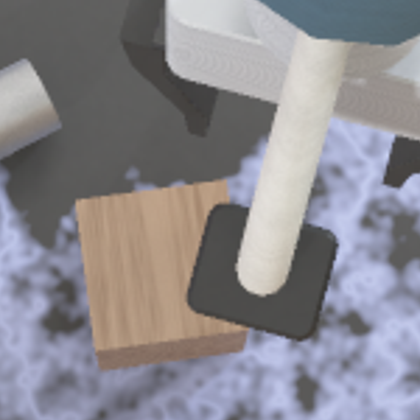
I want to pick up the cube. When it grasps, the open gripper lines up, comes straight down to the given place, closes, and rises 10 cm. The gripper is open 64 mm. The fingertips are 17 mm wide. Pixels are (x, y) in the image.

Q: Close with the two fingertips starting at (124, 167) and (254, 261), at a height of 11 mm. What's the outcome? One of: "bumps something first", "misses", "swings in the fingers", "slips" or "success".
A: slips
